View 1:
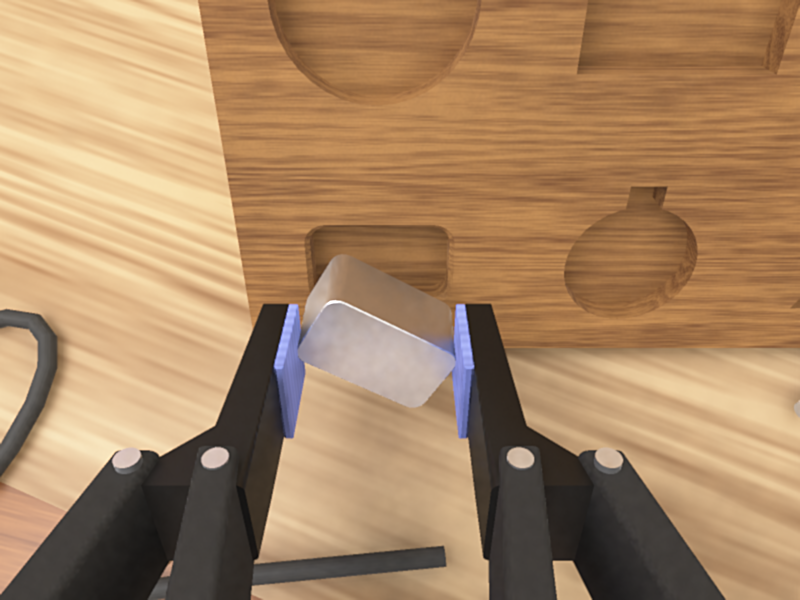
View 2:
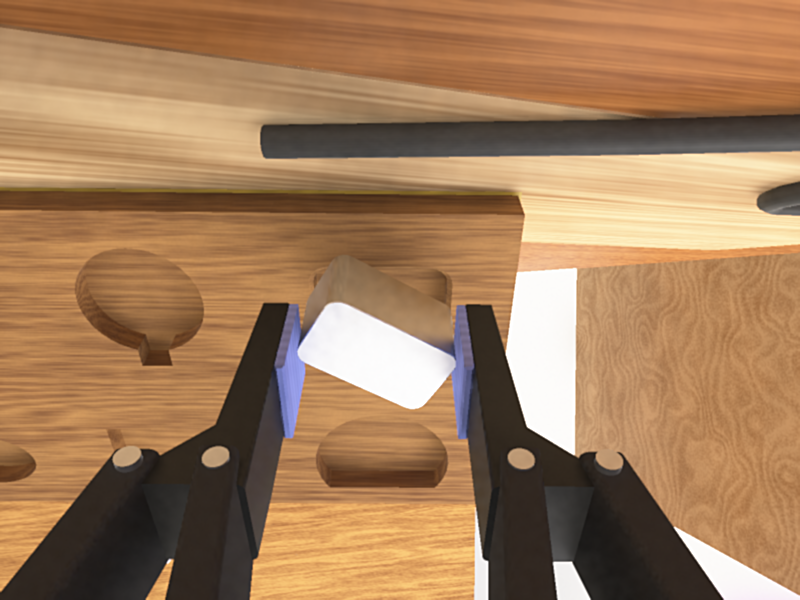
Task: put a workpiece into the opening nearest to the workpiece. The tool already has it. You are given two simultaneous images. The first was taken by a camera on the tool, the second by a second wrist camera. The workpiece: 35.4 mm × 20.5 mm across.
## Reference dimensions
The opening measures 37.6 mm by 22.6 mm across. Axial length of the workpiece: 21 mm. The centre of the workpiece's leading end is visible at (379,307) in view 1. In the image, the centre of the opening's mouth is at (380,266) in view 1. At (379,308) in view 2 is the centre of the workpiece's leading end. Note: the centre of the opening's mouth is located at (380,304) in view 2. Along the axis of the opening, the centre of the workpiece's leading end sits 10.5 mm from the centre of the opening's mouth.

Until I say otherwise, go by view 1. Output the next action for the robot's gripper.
Roll the workpiece 31 degrees counterclockwise, as seen from its back end. Shift the workpiece 6.3 mm to the near side. Then push it straight in.
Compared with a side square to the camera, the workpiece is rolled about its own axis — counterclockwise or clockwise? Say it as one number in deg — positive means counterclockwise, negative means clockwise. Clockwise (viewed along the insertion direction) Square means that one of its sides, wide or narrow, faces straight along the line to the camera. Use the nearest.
-28
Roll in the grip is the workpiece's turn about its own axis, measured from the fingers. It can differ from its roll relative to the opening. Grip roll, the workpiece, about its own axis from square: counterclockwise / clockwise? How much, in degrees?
31 degrees clockwise
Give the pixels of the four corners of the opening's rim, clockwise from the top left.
(307,229), (450,229), (447,300), (314,300)
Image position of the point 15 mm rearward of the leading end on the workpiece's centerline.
(377,342)
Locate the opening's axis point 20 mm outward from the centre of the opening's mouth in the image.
(378,308)
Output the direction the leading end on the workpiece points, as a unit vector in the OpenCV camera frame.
[0.00, -0.57, 0.82]
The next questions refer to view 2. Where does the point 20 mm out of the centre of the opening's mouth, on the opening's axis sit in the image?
(378,349)
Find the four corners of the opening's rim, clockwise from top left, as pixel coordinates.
(311,270), (448,271), (444,336), (317,335)
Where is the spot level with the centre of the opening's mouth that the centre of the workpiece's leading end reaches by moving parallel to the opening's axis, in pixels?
(380,286)
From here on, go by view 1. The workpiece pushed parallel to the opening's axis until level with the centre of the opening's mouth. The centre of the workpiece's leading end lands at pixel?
(380,285)
